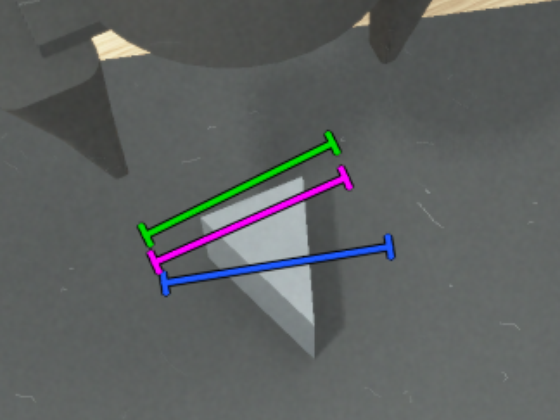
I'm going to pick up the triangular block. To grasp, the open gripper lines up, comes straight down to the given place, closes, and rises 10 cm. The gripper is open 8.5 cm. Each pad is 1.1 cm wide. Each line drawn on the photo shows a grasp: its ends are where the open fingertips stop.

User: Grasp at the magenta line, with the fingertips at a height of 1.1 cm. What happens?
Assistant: It's held firmly, and lifts cleanly.
